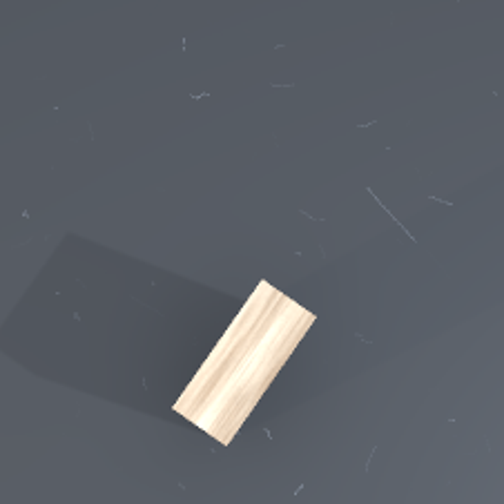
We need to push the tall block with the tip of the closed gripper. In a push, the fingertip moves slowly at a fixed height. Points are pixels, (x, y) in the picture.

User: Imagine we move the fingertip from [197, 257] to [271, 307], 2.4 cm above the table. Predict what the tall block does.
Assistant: It slides, and turns clockwise by about 15° (seen from above).
